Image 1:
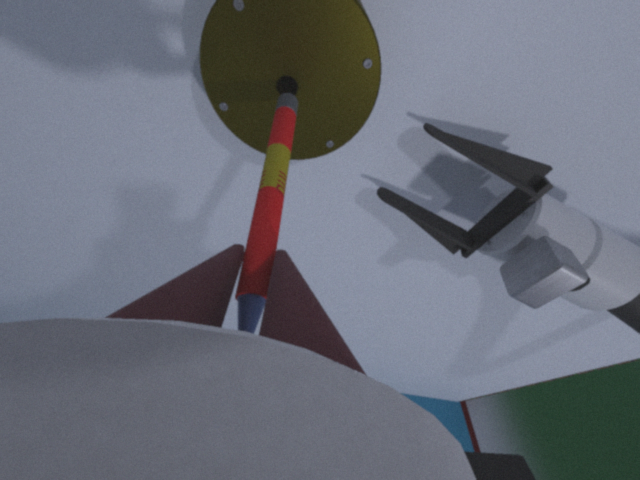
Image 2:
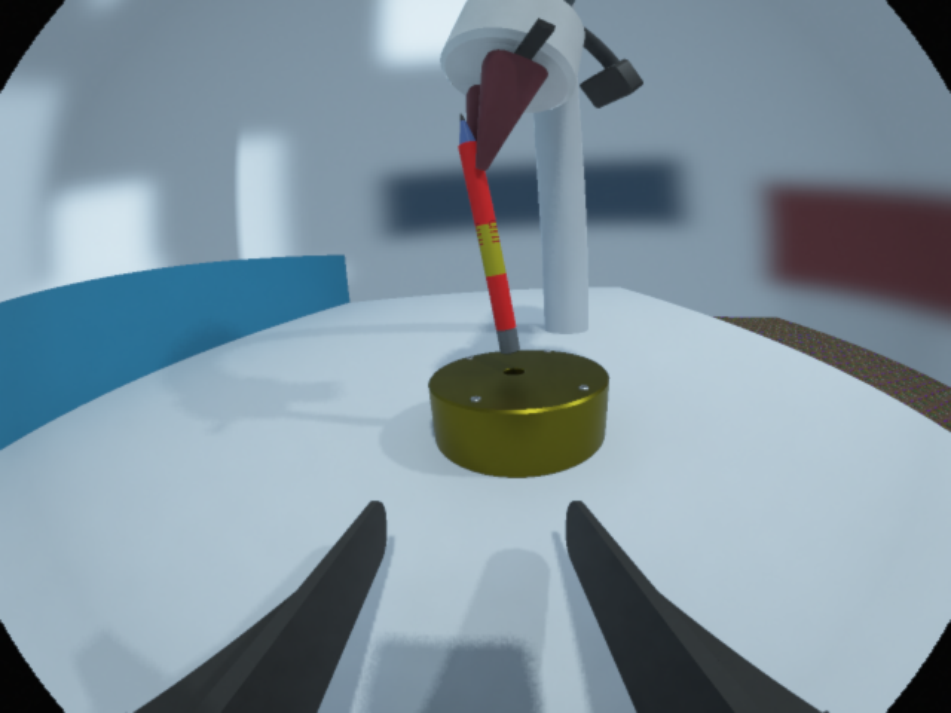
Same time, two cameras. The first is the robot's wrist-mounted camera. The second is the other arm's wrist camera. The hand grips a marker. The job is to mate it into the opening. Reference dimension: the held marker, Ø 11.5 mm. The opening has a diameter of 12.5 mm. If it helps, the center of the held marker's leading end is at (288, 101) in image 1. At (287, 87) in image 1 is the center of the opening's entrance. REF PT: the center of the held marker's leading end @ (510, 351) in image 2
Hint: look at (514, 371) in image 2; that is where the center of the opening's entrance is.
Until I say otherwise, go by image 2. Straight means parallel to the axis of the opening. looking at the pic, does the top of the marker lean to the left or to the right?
left
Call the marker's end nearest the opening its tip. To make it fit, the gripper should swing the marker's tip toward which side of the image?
Left
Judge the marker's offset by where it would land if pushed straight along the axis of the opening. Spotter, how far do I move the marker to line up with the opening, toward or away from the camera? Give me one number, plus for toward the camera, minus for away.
-2 mm
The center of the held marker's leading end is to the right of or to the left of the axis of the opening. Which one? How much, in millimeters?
2 mm left
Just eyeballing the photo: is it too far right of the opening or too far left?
It's too far left.
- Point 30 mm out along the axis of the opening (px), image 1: (283, 112)
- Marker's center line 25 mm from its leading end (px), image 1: (283, 129)
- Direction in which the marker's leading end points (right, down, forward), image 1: [0.04, -0.83, 0.55]
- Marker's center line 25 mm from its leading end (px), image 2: (502, 308)
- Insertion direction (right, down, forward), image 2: [0.07, 0.96, 0.27]
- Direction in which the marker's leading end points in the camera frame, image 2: [0.20, 0.95, 0.26]
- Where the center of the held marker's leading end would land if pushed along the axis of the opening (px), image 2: (511, 372)
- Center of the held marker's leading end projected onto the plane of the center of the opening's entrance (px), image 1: (289, 92)
